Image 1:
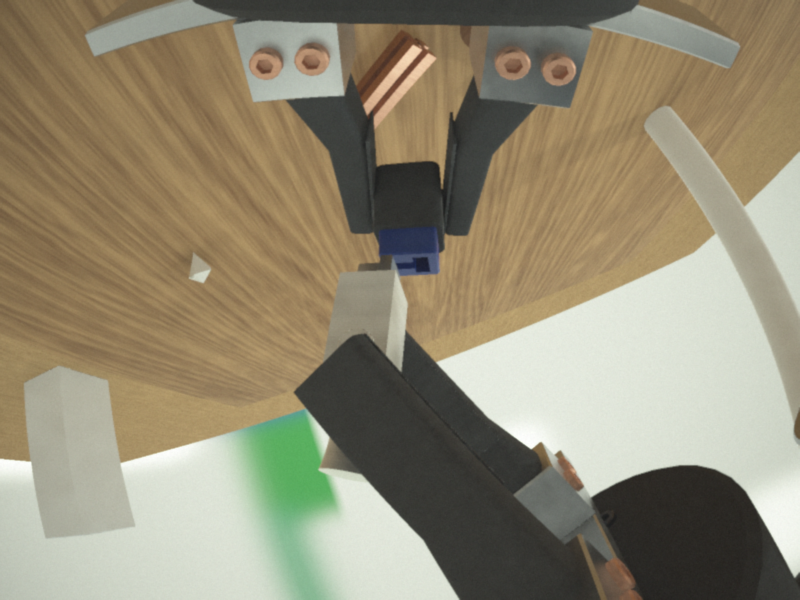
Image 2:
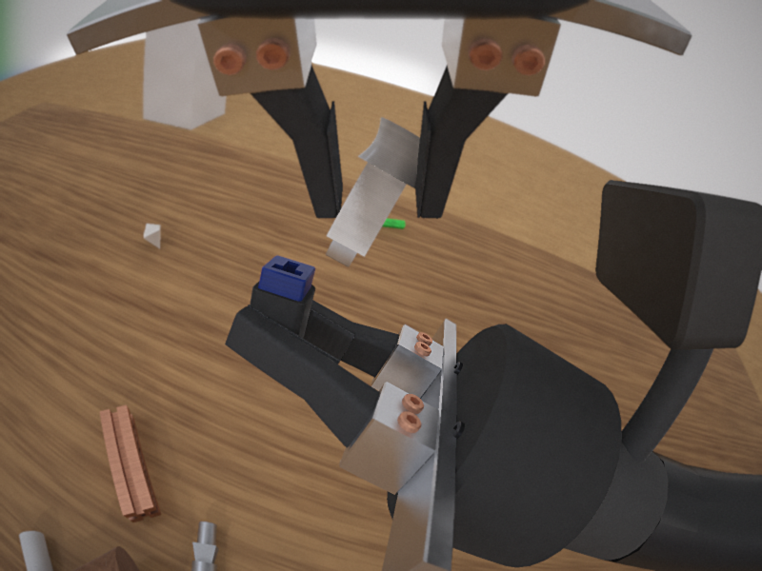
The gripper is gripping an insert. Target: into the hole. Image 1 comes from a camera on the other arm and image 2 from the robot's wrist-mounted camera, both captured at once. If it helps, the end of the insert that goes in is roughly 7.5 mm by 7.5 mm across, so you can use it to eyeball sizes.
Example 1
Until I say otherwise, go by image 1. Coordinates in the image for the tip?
[378, 266]
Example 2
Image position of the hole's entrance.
[410, 265]
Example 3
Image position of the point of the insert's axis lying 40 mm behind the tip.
[350, 472]
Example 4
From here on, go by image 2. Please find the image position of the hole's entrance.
[290, 266]
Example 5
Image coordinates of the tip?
[337, 257]
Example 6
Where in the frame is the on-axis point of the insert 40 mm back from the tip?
[408, 135]
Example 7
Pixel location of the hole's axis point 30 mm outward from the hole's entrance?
[316, 163]
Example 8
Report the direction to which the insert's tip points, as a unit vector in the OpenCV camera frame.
[-0.50, 0.83, 0.27]
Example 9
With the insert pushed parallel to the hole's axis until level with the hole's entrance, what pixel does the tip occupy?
[333, 273]
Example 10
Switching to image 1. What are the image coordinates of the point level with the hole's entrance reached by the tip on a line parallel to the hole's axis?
[379, 243]
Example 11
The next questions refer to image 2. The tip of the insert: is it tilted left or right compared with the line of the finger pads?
left
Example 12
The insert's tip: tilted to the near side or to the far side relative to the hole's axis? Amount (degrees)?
near side, 1.4°
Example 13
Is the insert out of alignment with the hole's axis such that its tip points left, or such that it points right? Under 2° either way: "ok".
left
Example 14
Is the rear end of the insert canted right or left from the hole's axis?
right
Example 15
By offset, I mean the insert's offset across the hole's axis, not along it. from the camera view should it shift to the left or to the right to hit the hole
to the left
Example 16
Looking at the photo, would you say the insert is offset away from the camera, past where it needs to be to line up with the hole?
Yes
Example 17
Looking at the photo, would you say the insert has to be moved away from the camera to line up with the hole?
No
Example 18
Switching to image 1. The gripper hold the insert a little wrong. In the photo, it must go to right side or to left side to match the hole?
Right side
